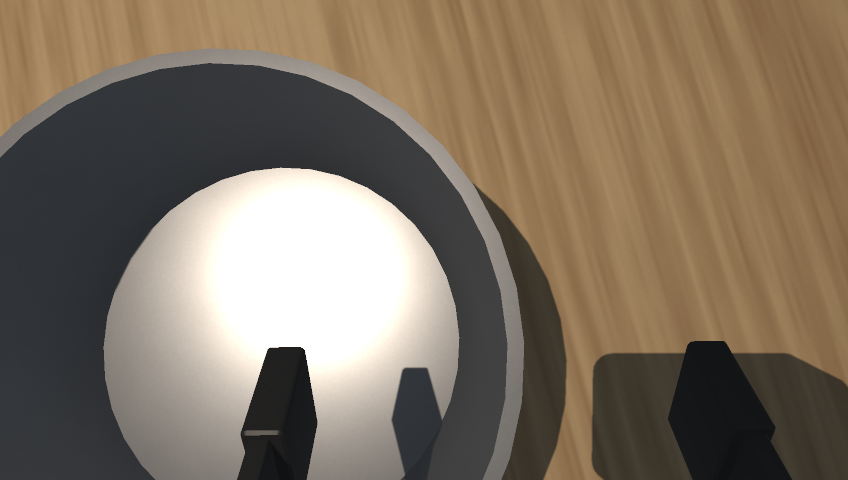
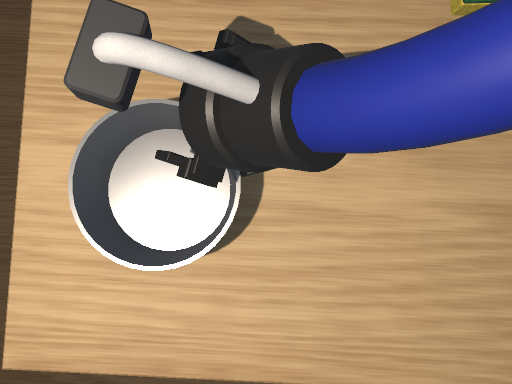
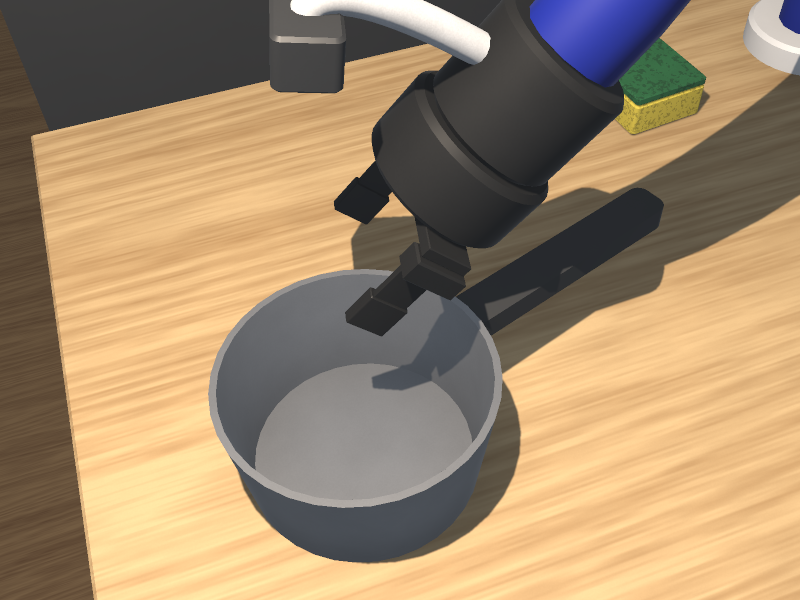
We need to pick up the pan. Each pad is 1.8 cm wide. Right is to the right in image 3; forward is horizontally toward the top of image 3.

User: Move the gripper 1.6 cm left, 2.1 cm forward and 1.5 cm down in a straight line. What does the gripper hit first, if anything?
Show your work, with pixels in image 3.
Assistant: Path of the gripper's tip: [356, 265] to [328, 257]
Height above the table: 7.8 cm to 6.4 cm
Nothing is in the way.
Answer: Nothing
